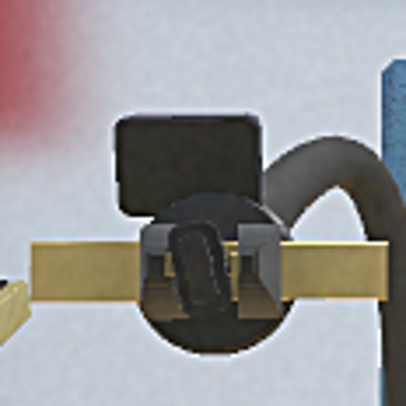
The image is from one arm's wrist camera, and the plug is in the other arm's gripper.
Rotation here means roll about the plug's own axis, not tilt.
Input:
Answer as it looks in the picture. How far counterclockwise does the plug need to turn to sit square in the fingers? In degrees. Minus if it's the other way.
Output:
-12
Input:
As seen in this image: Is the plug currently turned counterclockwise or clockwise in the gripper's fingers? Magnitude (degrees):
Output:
counterclockwise, 12 degrees
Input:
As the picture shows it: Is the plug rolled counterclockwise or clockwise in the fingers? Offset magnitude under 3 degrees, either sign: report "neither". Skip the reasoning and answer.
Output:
counterclockwise
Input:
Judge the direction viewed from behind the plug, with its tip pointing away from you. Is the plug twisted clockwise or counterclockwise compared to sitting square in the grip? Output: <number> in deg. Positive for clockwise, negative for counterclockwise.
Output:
+12
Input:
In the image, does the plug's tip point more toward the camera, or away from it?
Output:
toward
